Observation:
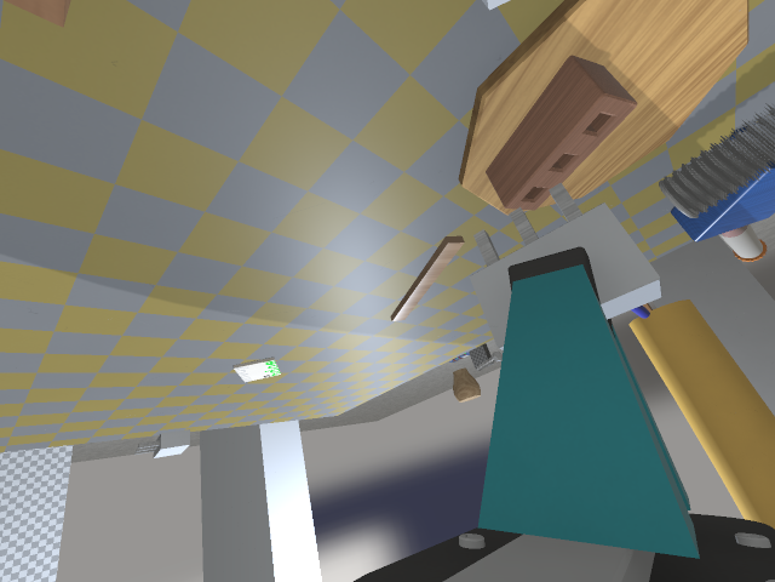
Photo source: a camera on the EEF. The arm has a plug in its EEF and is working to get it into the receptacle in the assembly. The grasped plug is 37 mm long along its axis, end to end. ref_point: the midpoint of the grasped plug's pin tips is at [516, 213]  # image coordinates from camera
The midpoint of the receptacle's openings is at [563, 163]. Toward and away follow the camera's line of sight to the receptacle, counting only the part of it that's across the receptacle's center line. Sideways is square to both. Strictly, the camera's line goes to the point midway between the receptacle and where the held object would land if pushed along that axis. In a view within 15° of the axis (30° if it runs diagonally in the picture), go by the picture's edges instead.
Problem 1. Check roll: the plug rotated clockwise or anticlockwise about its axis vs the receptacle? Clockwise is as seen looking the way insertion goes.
Clockwise
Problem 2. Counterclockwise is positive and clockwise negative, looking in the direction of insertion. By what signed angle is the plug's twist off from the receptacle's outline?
-32.3°
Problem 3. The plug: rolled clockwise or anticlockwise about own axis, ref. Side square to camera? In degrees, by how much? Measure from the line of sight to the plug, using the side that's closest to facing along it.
3.4° anticlockwise
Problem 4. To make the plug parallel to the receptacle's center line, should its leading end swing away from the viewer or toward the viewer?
Toward
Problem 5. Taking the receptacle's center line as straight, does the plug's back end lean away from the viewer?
No
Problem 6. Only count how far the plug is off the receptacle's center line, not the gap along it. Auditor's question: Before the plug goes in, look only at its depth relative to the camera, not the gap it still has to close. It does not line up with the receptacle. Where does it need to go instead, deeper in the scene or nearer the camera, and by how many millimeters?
Nearer the camera, 2.7 mm
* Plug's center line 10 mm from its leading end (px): [530, 238]
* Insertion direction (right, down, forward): [-0.26, -0.86, 0.45]
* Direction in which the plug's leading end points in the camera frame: [-0.20, -0.83, 0.52]
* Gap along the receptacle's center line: 4.2 mm
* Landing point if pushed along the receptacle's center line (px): [510, 202]
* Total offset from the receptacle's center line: 17.0 mm
